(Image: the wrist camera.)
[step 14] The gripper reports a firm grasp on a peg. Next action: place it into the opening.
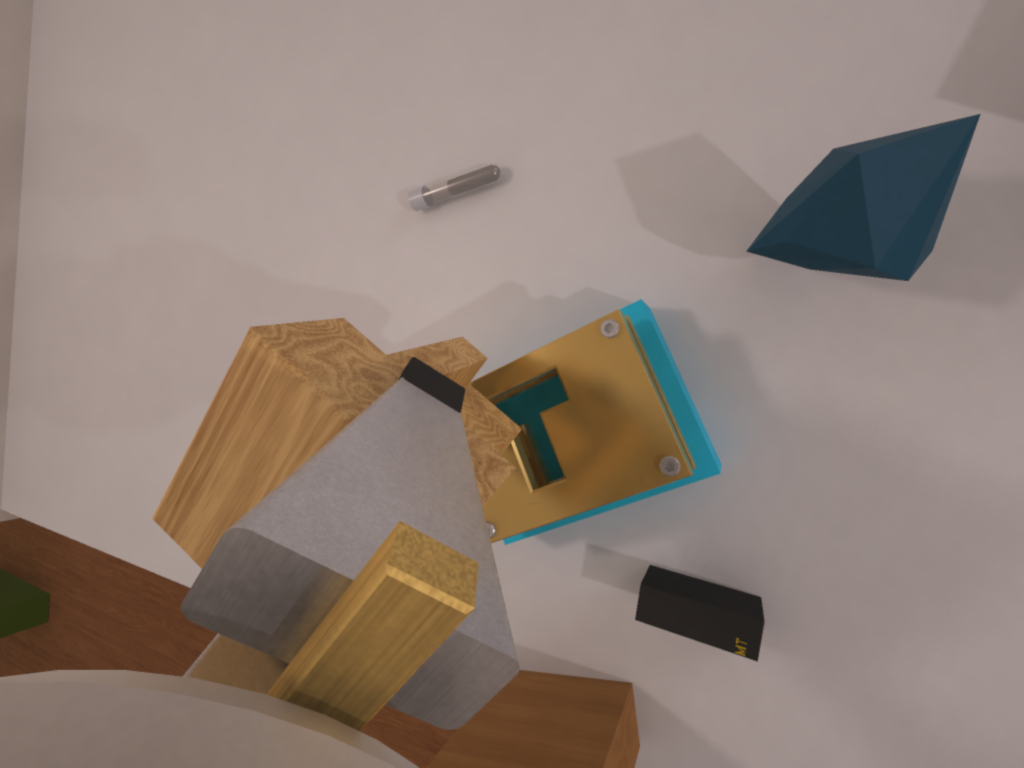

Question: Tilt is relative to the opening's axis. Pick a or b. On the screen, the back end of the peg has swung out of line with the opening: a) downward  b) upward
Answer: a

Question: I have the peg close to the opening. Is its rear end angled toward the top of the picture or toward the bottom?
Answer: Bottom

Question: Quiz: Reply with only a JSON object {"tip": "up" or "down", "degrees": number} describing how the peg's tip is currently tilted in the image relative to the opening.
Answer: {"tip": "up", "degrees": 12.0}

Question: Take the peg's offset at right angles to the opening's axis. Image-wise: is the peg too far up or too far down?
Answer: Too far up

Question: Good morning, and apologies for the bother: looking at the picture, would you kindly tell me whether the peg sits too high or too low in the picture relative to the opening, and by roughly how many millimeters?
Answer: Too high, by 14 mm

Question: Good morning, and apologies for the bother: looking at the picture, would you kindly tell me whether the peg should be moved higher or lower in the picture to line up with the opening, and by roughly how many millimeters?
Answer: Lower, by 14 mm

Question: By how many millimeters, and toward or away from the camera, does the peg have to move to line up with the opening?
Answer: 18 mm toward the camera.

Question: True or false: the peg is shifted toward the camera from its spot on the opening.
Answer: False

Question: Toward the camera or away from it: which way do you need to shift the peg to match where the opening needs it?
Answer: Toward

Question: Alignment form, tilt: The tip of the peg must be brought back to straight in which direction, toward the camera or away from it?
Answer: The tip must be brought back 4.2° toward the camera.

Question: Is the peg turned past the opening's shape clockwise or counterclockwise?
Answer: counterclockwise
